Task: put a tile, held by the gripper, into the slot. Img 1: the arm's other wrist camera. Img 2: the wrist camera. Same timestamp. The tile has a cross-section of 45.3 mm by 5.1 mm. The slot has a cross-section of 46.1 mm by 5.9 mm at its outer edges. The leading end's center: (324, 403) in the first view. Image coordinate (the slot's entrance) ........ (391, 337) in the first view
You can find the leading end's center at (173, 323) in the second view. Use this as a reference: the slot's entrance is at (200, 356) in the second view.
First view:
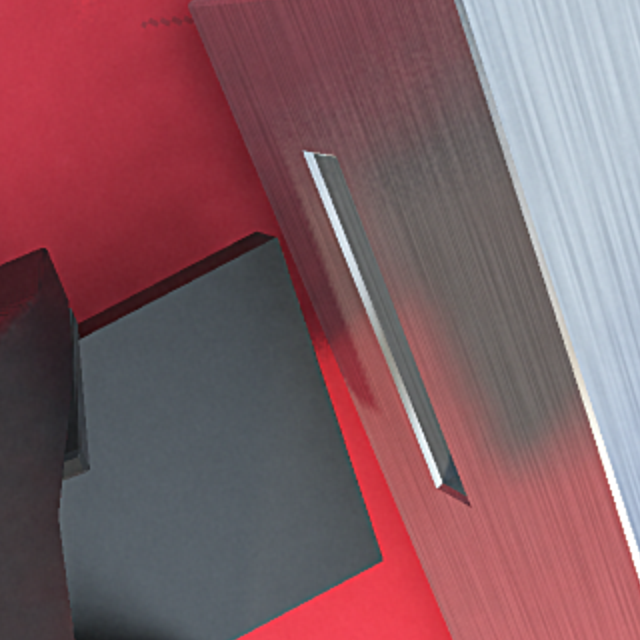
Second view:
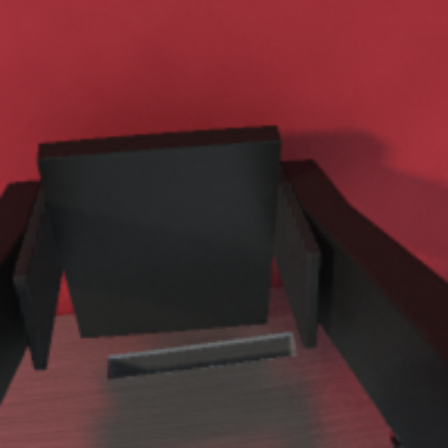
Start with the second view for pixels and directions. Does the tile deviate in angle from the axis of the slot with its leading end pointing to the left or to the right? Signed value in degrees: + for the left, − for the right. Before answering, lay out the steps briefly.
Leading end at (173, 323)
50 mm back along its center line: (160, 167)
If it were straight, that would be at (140, 169)
The difference has a component of 20.3 px to the right
At about 5.25 px/mm, that's 20.3 / 5.25 = 3.9 mm
Its rear end leans asin(3.9 / 50) = 4° that way, so its leading end points to the left
So: 4
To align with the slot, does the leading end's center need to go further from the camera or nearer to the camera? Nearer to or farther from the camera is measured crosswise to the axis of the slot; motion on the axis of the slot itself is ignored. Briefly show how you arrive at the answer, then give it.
The second view: leading end at (173, 323), slot at (200, 356)
The first view: leading end at (324, 403), slot at (391, 337)
Let g be the gap along the axis, d the offset away from the second view's camera, and s the offset to the right in the second view
s ≈ -4.9 mm
In the second view it looks 8.9 mm out along the axis: 0.55 g + 0.83 d + 0.02 s = 8.9
In the first view it looks 10.4 mm out along the axis: 0.93 g + 0.33 d - 0.14 s = 10.4
Solving: g = 8.6 mm, d = 5.1 mm
So: nearer
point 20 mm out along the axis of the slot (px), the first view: (244, 428)
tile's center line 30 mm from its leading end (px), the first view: (106, 518)
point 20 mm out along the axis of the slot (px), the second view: (191, 308)
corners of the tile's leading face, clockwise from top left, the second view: (81, 322), (264, 307), (267, 324), (81, 339)
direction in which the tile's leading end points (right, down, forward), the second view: [0.01, 0.68, 0.74]
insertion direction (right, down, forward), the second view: [0.09, 0.67, 0.74]
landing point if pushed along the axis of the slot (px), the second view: (178, 343)
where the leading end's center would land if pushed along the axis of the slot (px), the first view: (384, 366)
